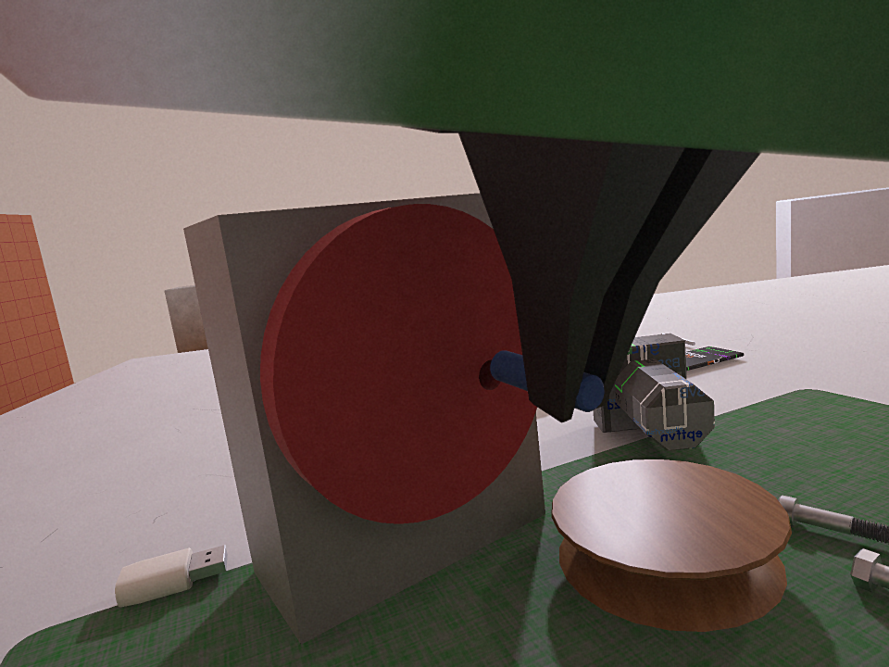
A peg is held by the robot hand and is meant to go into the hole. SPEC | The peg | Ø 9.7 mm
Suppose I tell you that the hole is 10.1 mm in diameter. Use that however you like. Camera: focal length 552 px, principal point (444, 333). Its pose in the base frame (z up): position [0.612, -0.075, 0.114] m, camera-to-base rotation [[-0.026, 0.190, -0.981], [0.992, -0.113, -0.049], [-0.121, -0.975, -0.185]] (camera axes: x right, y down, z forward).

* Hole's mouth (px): (491, 374)
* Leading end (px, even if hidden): (501, 365)
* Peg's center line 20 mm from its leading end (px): (543, 378)
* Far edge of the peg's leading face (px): (510, 367)
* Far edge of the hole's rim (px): (502, 377)
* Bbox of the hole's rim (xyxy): [478, 359, 502, 390]
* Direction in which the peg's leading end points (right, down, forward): [-0.52, -0.15, 0.84]
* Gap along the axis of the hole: 7 mm
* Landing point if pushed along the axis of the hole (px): (487, 362)
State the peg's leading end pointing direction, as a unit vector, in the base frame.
[-0.84, -0.54, 0.05]
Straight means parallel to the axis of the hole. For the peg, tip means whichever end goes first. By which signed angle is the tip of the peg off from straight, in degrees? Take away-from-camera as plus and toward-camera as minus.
+2.4°
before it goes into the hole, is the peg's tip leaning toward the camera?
no
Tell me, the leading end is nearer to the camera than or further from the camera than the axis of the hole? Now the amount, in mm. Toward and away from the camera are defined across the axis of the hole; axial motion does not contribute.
3 mm nearer
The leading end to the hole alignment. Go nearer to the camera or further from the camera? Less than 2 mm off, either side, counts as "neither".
Further
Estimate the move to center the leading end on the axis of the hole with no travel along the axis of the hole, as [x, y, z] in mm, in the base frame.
[-0.6, 0.8, -4.5]
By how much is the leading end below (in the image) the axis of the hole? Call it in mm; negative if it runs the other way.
-4
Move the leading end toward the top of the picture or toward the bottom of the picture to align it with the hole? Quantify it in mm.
4 mm down
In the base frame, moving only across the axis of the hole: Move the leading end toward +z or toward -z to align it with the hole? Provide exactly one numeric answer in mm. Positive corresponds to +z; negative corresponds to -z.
-5
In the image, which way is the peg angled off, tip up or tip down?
Tip up
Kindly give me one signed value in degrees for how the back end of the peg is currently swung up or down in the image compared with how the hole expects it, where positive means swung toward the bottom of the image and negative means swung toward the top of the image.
+4.0°
